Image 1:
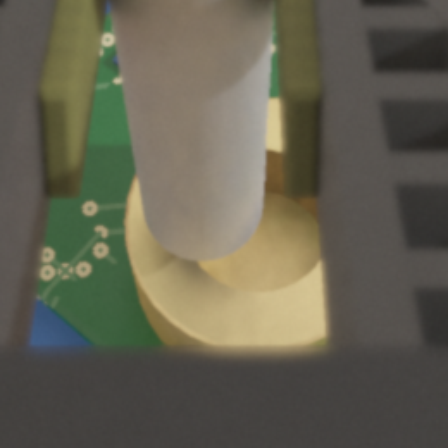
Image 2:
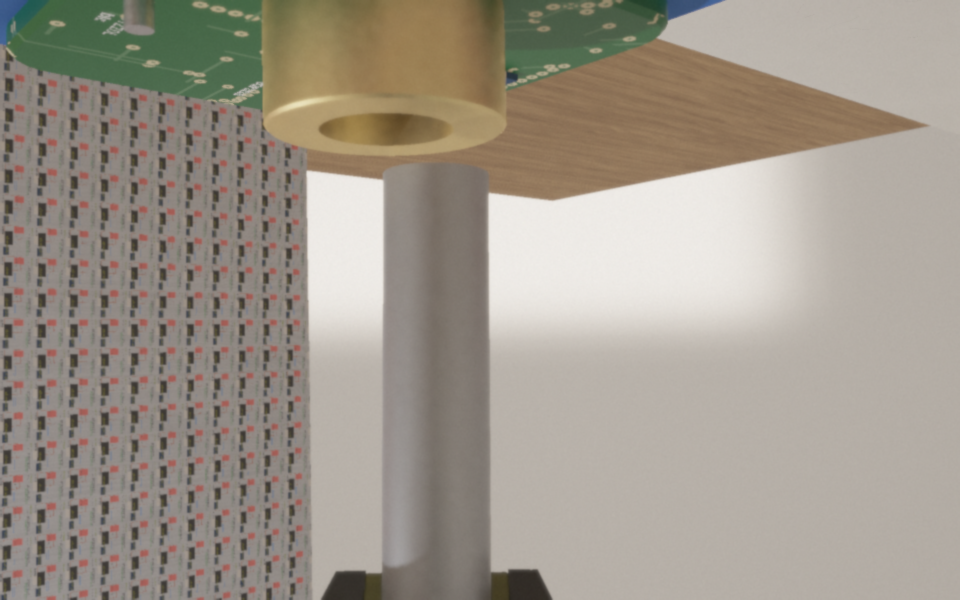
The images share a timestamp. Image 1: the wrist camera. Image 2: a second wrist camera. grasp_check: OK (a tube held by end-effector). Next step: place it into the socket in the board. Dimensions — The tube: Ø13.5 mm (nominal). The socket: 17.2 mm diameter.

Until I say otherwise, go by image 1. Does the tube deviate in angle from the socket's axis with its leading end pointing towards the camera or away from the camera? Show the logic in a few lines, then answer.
If it were straight, the tube would be seen about 20° from end-on
It's seen about 18° from end-on
Its tail end leans 20 - 18 = 2° towards the camera, so its leading end points away from the camera
So: Away

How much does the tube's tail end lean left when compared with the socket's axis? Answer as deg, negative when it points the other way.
-1
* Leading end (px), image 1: x=202, y=201
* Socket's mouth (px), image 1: x=258, y=218
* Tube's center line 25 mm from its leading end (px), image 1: x=198, y=119
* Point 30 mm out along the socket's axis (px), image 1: x=257, y=115
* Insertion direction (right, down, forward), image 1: [0.02, 0.50, 0.87]
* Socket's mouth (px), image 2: x=386, y=130
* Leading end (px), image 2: x=436, y=174
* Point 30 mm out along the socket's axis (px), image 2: x=390, y=365
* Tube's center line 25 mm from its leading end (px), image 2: x=436, y=371
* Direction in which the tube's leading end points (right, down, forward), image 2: [0.00, -1.00, 0.08]
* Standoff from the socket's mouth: 5.8 mm
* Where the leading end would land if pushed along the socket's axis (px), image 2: x=435, y=129
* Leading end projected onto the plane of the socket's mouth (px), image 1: x=204, y=219

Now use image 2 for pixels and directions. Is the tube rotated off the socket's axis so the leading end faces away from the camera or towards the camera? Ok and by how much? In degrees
1 degree away
